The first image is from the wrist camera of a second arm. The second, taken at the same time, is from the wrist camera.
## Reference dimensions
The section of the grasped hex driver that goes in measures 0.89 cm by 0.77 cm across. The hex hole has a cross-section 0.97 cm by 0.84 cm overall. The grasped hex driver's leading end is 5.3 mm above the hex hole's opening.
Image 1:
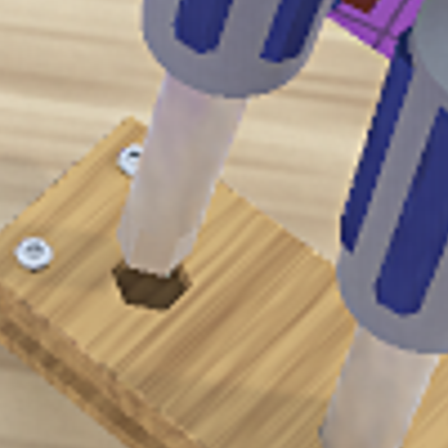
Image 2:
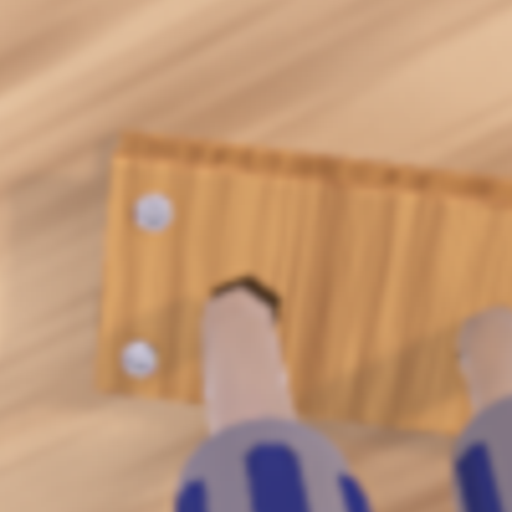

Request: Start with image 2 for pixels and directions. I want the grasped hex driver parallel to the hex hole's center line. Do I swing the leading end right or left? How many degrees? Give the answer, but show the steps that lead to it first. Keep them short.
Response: Leading end at (235, 321)
30 mm back along its center line: (253, 429)
If it were straight, that would be at (226, 425)
The difference has a component of 27.1 px right
At about 9.8 px/mm, that's 27.1 / 9.8 = 2.8 mm
Its tail end leans asin(2.8 / 30) = 5° that way, so its leading end points left
=> 5° right

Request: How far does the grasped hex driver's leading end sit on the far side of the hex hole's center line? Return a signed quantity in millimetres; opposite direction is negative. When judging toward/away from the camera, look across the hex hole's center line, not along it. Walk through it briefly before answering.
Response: Image 2: leading end at (235, 321), hex hole at (244, 311)
Image 1: leading end at (152, 245), hex hole at (151, 278)
Let g be the gap along the axis, d the offset away from image 2's camera, and s the offset to the right in image 2
s ≈ -1.0 mm
In image 2 it looks 1.2 mm out along the axis: 0.34 g + 0.94 d + 0.01 s = 1.2
In image 1 it looks 3.7 mm out along the axis: 0.52 g - 0.74 d - 0.42 s = 3.7
Solving: g = 5.4 mm, d = -0.7 mm
=> -0.7

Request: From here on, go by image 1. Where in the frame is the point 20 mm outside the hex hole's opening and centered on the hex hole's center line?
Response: (168, 184)

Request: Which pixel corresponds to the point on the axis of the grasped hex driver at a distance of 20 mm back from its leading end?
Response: (182, 158)

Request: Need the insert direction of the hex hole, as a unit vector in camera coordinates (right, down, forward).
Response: [0.03, 0.50, 0.87]

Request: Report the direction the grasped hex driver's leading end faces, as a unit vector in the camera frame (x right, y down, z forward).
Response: [-0.03, 0.44, 0.90]

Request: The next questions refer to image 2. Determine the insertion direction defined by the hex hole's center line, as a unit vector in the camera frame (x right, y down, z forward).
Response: [0.04, -0.51, 0.86]

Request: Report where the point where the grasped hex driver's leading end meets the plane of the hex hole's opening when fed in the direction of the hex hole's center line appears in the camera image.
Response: (236, 305)

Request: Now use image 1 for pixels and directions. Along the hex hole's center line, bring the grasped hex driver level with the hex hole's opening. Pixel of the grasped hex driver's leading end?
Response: (148, 269)
